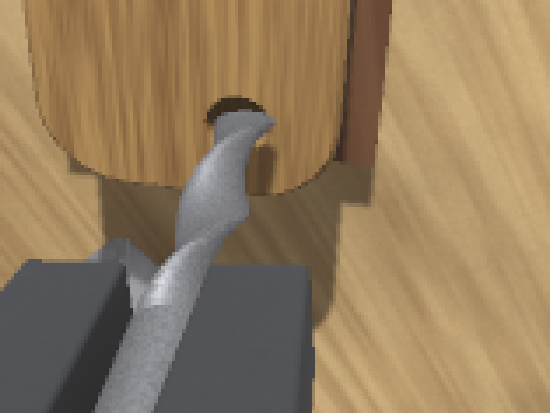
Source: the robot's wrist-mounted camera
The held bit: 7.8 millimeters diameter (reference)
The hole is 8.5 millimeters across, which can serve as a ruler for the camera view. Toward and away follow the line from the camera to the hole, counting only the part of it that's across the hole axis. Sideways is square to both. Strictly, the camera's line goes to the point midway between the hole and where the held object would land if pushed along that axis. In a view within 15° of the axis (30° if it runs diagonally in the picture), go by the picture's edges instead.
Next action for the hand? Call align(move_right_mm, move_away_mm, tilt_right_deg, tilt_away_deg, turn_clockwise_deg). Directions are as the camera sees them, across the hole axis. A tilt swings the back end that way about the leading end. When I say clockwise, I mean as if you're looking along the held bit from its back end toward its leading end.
align(-0.7, 2.7, 2, -1, 0)
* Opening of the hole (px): (238, 124)
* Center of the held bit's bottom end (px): (245, 122)
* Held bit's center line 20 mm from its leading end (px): (209, 221)
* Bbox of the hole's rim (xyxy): [205, 96, 271, 151]
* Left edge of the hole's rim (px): (206, 114)
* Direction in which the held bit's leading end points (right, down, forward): [0.04, -0.61, 0.79]
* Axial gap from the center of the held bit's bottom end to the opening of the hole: 3.0 mm
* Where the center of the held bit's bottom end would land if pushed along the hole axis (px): (249, 109)
